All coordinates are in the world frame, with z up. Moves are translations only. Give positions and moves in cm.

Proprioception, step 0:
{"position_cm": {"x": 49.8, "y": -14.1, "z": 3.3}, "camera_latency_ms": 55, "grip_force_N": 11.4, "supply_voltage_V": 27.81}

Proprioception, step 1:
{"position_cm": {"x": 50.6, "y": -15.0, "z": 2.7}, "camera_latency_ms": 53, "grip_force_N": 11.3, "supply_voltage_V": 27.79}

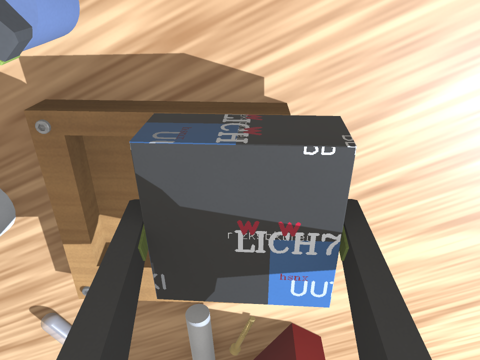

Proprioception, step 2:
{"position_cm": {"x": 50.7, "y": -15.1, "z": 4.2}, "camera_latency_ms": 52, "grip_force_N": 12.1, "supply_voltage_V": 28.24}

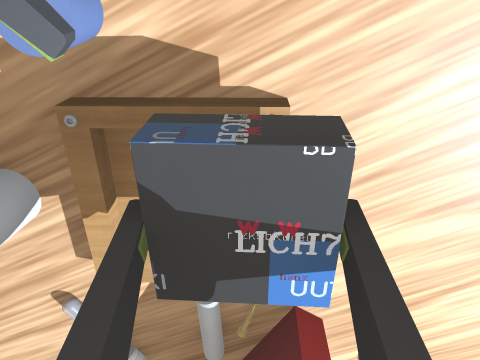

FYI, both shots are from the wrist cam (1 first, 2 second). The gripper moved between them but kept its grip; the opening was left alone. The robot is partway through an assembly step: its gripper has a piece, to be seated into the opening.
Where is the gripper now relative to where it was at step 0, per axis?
{"x": 0.9, "y": -1.0, "z": 0.9}

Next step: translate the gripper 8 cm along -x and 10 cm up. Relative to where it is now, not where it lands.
{"x": -8.0, "y": 0.0, "z": 10.0}

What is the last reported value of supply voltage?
28.24 V
